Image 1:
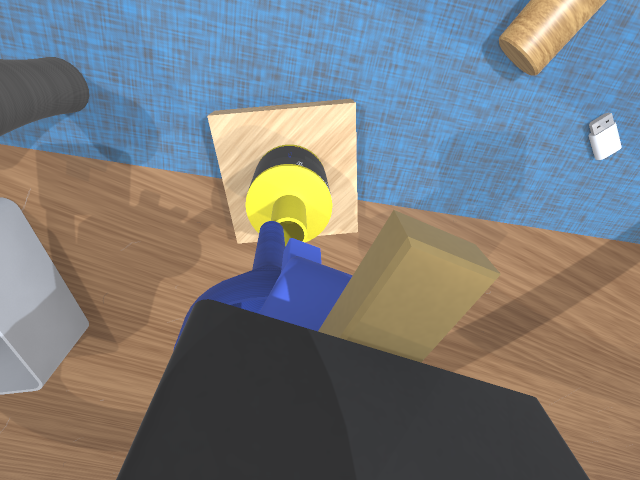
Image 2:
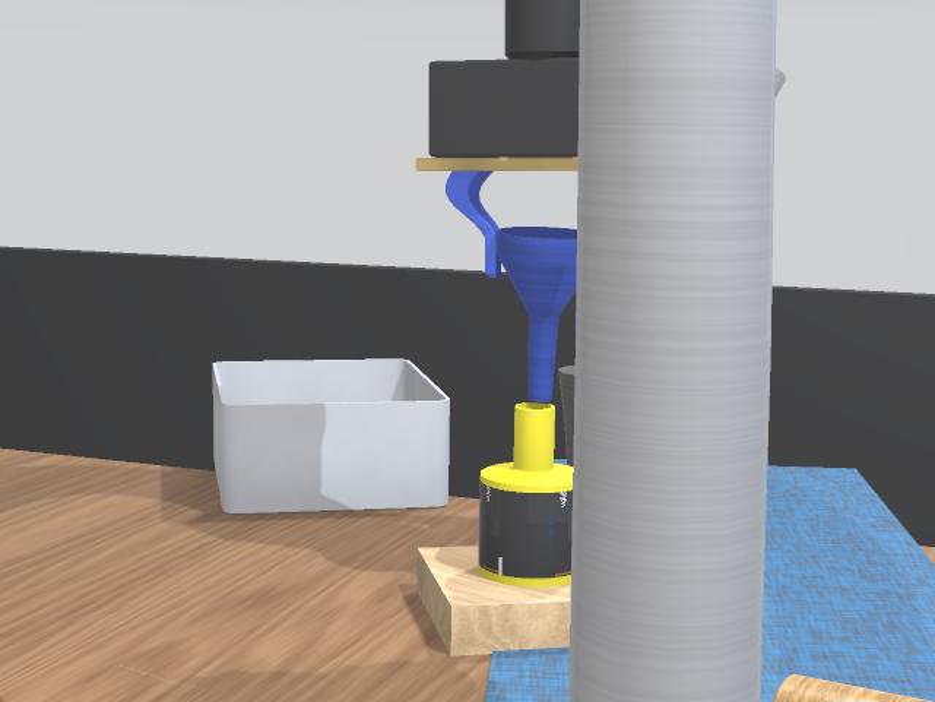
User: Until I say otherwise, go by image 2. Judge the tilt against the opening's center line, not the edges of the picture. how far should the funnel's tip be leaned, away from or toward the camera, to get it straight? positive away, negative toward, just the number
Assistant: -3°

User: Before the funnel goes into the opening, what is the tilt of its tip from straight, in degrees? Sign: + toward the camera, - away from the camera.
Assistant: -3°

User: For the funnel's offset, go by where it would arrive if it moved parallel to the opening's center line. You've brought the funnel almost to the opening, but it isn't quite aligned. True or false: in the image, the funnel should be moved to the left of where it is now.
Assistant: True

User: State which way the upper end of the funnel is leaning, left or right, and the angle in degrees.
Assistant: Right, 2 degrees

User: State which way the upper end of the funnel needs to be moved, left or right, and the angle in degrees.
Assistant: Left, 2 degrees

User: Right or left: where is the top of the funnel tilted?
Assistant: right

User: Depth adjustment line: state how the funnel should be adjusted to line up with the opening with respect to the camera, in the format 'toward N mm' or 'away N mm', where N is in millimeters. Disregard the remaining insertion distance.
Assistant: toward 8 mm
